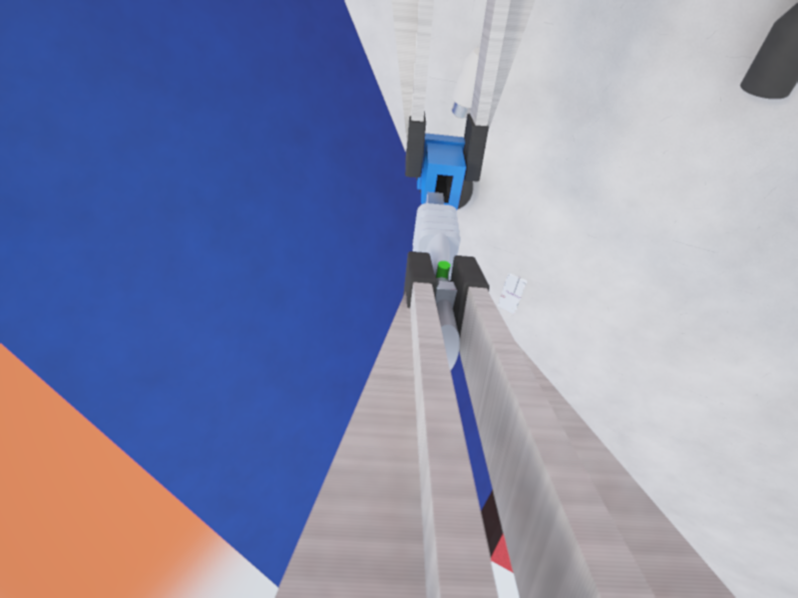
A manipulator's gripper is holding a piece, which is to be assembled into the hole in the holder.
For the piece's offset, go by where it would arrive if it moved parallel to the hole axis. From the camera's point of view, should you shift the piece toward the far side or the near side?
The near side
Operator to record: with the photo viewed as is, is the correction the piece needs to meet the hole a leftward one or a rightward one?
Rightward
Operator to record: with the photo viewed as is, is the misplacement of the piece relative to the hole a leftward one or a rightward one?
Leftward
